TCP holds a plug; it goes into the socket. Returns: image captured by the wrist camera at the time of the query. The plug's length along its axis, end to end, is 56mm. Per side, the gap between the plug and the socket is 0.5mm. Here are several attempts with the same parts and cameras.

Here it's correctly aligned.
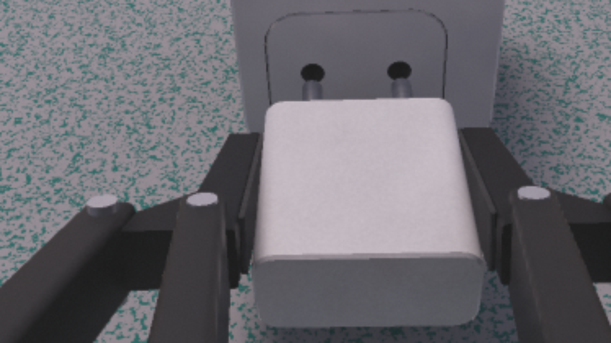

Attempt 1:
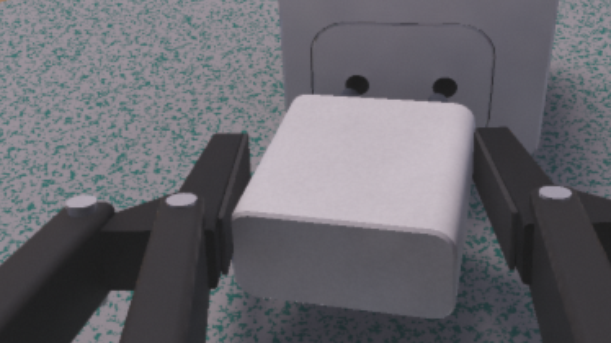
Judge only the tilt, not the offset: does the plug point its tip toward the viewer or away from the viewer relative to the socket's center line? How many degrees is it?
away, 4.7°
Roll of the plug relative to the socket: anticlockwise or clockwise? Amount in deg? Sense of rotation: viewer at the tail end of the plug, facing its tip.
anticlockwise, 2.4°
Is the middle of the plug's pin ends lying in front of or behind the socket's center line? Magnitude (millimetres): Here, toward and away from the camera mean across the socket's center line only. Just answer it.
behind, 1.2 mm
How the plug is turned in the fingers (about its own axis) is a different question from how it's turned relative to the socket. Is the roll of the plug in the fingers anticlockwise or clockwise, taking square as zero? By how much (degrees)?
anticlockwise, 1.5°
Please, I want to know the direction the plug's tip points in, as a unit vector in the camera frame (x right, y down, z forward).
[0.25, -0.46, 0.85]
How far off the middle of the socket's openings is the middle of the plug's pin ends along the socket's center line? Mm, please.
3.0 mm

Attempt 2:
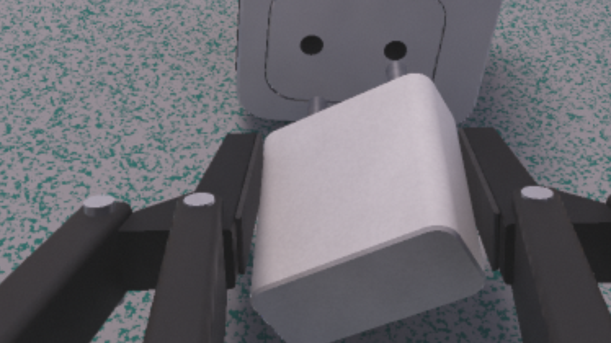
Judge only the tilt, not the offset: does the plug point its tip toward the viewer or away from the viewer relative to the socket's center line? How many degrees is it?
toward, 1.2°
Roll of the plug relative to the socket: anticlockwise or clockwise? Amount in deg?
anticlockwise, 34.7°
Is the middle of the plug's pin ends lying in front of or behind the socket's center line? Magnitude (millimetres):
behind, 2.2 mm
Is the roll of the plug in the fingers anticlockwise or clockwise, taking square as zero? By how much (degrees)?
anticlockwise, 26.9°
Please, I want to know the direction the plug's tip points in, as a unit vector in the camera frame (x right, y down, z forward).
[0.02, -0.59, 0.80]
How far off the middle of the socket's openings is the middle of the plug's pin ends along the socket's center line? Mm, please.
11.7 mm

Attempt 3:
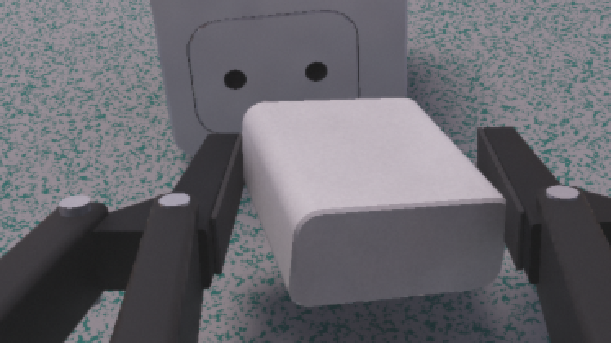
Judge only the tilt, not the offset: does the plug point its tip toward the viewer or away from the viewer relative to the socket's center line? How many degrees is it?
away, 5.5°
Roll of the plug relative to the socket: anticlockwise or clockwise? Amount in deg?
clockwise, 9.3°
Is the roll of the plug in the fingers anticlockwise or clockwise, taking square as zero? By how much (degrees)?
clockwise, 7.5°
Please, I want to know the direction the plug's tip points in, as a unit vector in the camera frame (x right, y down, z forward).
[-0.26, -0.39, 0.88]
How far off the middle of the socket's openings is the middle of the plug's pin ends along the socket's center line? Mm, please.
15.0 mm

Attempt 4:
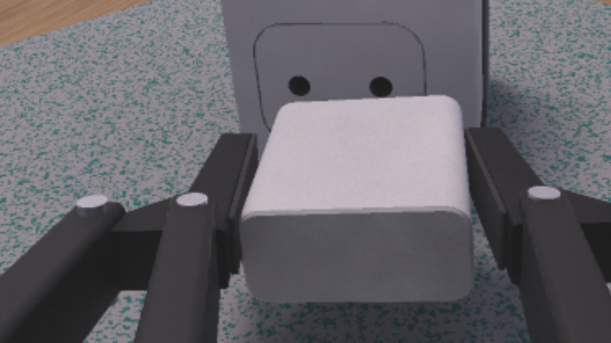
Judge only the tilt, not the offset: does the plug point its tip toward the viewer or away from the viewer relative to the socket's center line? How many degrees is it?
away, 4.1°
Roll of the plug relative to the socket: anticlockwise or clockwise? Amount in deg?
anticlockwise, 1.5°
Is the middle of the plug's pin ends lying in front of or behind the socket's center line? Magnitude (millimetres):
in front, 3.3 mm
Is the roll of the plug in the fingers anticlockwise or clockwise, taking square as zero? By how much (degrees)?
anticlockwise, 4.3°
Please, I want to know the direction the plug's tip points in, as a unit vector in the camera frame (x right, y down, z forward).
[0.13, -0.41, 0.90]
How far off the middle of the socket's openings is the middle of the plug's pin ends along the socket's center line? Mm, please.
7.7 mm

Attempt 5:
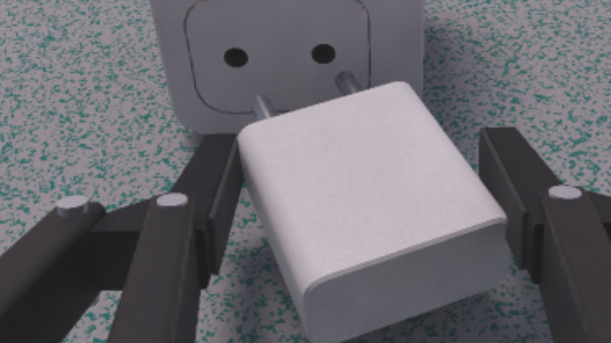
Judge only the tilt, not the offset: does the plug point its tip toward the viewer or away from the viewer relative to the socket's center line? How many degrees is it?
away, 1.8°
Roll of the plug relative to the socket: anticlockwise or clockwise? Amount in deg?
anticlockwise, 1.5°
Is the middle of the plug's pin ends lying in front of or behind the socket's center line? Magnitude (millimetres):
behind, 4.3 mm
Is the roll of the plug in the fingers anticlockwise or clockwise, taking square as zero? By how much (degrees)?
anticlockwise, 2.6°
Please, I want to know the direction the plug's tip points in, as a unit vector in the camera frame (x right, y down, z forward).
[-0.32, -0.56, 0.76]
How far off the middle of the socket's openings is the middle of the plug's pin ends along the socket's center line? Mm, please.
5.9 mm

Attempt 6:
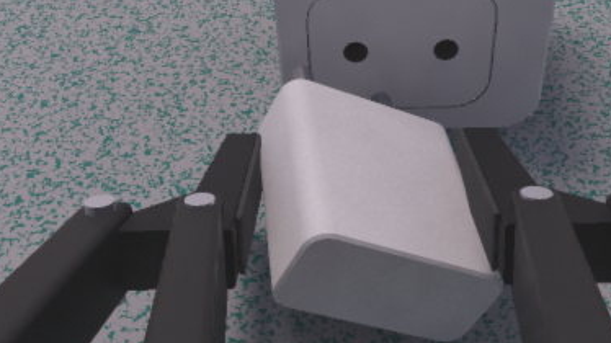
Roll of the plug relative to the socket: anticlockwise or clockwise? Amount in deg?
clockwise, 28.8°
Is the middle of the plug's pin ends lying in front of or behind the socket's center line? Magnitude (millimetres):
behind, 6.2 mm
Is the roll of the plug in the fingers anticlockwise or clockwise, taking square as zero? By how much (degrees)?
clockwise, 28.8°
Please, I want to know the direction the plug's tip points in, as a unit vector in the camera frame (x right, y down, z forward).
[-0.11, -0.59, 0.80]
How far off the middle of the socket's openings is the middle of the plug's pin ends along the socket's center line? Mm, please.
2.3 mm

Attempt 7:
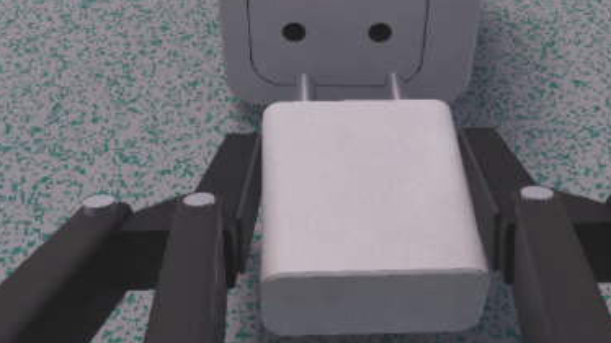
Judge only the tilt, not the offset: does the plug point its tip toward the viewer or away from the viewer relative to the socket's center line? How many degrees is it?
toward, 1.8°
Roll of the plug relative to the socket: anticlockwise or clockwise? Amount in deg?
clockwise, 0.8°
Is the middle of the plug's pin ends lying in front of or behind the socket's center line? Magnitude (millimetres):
behind, 3.8 mm
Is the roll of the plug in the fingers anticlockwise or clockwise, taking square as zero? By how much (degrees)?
clockwise, 3.2°
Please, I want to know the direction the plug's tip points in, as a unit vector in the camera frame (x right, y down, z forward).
[-0.03, -0.66, 0.75]
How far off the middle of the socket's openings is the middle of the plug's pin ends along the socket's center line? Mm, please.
11.6 mm
